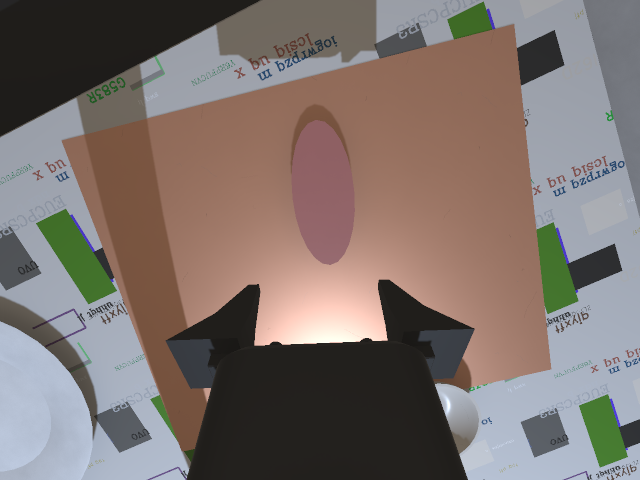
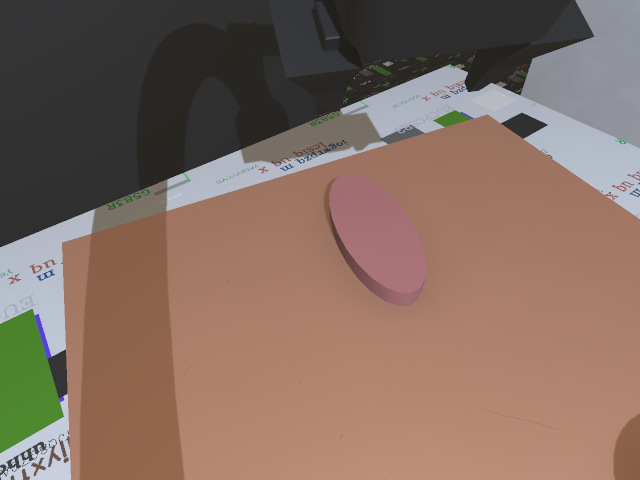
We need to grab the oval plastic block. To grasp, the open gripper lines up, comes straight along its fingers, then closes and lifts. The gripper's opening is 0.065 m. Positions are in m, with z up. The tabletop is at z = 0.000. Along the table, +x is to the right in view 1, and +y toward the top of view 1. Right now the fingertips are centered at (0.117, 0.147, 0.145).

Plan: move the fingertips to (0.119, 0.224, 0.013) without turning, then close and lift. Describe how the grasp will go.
It's held firmly, and lifts cleanly.
